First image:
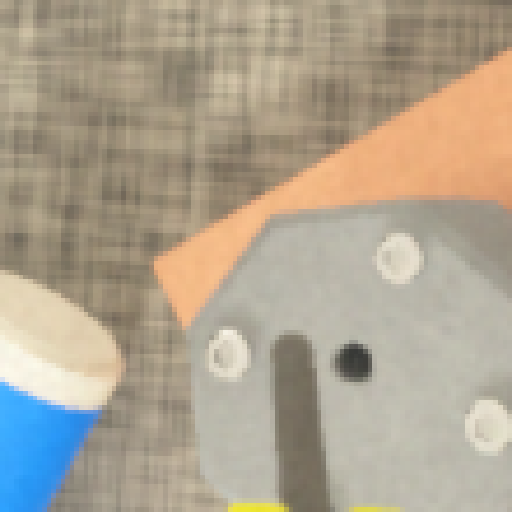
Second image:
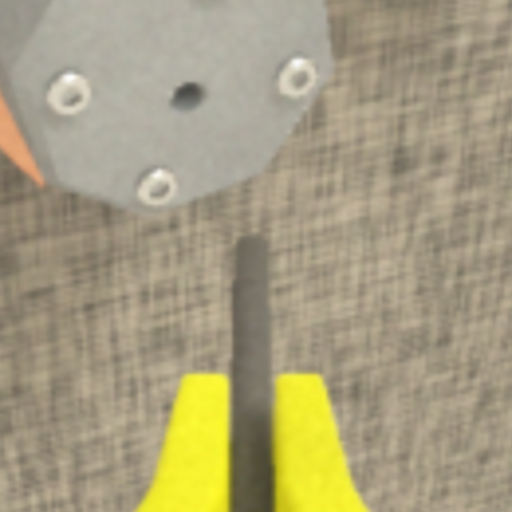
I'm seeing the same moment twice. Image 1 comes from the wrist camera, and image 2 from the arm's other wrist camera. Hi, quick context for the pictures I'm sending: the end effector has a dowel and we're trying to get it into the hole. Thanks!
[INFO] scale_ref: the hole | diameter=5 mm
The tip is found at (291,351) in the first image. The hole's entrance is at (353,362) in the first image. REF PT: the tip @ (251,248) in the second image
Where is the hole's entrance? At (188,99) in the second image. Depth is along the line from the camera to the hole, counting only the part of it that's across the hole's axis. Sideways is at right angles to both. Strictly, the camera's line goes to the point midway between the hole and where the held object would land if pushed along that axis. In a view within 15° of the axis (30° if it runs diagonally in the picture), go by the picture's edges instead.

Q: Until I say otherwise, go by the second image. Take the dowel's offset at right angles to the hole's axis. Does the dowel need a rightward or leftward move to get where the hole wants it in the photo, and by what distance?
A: Rightward, 3.5 mm
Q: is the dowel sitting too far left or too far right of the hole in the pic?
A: too far left
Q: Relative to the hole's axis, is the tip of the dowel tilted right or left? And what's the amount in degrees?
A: Right, 12°
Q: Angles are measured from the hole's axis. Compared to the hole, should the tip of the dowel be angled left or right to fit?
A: Left.
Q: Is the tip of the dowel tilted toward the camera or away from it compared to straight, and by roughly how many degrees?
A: Away from the camera, 25°
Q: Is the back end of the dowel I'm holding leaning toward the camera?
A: Yes.
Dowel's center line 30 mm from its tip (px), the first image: (302,475)
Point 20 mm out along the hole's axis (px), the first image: (300,375)
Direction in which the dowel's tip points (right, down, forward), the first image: [0.04, -0.23, 0.97]
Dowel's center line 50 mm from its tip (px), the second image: (251,437)
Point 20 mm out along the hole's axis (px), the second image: (240,180)
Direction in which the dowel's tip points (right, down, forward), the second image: [0.00, -0.54, 0.84]
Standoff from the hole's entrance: 29.7 mm
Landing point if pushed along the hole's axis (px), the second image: (175,123)
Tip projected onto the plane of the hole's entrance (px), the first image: (371,334)
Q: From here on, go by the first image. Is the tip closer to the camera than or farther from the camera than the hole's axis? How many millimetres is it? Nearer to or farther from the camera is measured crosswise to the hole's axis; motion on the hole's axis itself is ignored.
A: Closer, 3.1 mm
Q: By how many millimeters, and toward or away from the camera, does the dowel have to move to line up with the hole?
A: 3.1 mm away from the camera.
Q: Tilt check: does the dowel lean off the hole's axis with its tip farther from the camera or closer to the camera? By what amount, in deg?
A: Farther, 16°
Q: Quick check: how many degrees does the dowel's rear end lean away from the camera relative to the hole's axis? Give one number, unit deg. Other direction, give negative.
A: -16
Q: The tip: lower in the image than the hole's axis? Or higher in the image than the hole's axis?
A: Higher
